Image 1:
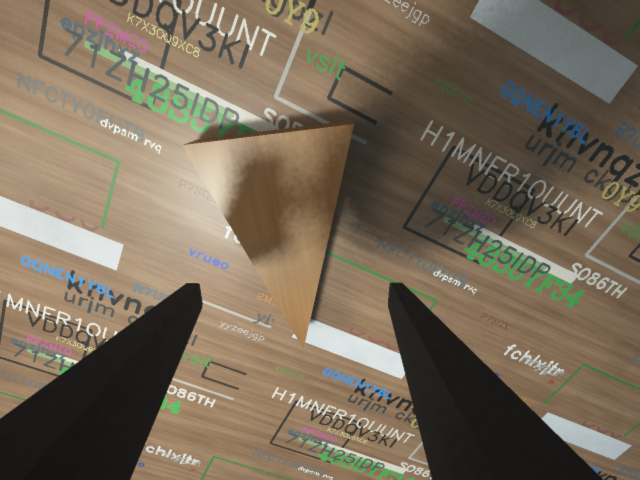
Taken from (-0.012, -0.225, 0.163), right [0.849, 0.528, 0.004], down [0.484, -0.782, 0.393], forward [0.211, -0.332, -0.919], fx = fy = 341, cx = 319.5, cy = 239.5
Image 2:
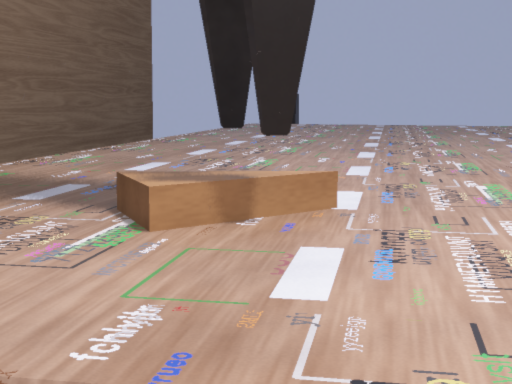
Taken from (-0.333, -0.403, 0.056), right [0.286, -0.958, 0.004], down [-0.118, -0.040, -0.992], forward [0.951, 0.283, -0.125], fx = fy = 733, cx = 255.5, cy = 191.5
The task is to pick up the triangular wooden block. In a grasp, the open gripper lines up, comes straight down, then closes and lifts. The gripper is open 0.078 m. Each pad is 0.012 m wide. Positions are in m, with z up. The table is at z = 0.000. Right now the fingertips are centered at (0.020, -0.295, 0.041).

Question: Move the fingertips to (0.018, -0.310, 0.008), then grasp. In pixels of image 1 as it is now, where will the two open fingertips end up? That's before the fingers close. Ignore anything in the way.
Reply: (207, 278) and (357, 277)

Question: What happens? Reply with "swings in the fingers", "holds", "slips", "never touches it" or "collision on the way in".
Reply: holds
